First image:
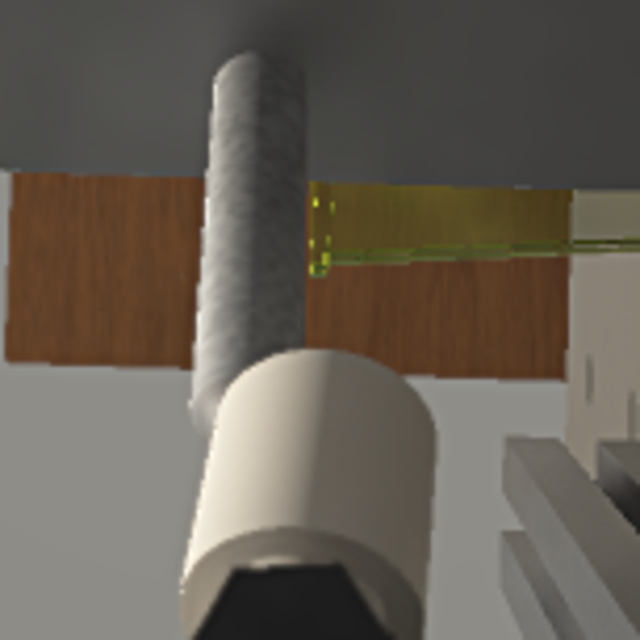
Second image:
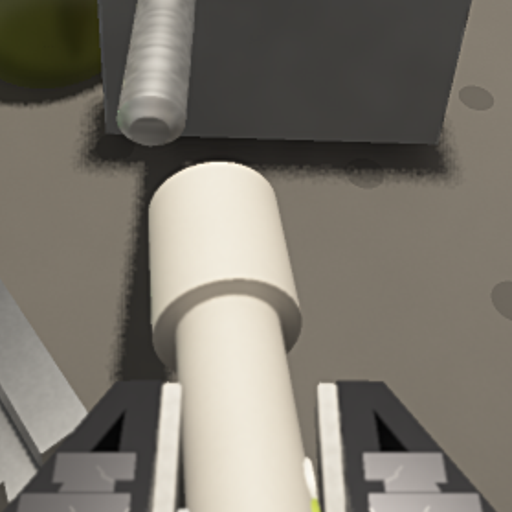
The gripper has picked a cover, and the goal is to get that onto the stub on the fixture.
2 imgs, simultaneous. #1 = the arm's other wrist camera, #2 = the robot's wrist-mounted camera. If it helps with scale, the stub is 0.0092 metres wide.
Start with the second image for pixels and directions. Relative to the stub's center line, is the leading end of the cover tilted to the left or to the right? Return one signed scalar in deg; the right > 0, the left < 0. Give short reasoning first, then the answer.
Leading end at (212, 210)
30 mm back along its center line: (241, 436)
If it were straight, that would be at (202, 455)
The difference has a component of 35.8 px to the right
At about 10.1 px/mm, that's 35.8 / 10.1 = 3.5 mm
Its back end leans asin(3.5 / 30) = 7° that way, so its leading end points to the left
So: -7
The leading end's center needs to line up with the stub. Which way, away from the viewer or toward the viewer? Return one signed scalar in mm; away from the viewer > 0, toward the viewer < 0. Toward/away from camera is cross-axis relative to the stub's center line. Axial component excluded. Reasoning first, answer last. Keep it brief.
The second image: leading end at (212, 210), stub at (149, 131)
The first image: leading end at (326, 433), stub at (246, 432)
Let g be the gap along the axis, d the offset away from the second image's camera, and s the offset to the right in the second image
s ≈ 9.1 mm
In the second image it looks 8.9 mm out along the axis: 0.72 g + 0.69 d - 0.04 s = 8.9
In the first image it looks 6.0 mm across the axis (right is positive): 1.0 d + 0.04 s = 6.0
Solving: g = 7.5 mm, d = 5.6 mm
So: -5.6
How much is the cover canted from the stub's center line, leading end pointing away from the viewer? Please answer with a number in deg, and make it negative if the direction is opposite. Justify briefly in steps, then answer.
If it were straight, the cover would be seen about 51° from end-on
It's seen about 45° from end-on
Its back end leans 51 - 45 = 6° toward the viewer, so its leading end points away from the viewer
So: 6
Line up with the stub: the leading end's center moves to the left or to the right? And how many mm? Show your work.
Leading end at (212, 210), stub at (149, 131)
Gap along the axis ≈ 7.4 mm
Pushed straight on, it lands at (214, 165)
Its miss has a component of 67.6 px to the right
Scale that way ≈ 7.44 px/mm
Offset = 67.6 / 7.44 = 9.1 mm
So: 9.1 mm left
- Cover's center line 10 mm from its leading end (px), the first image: (313, 530)
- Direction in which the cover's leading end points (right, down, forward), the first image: [0.11, -0.50, 0.86]
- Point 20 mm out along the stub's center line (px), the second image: (132, 261)
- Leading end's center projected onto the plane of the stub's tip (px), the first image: (326, 359)
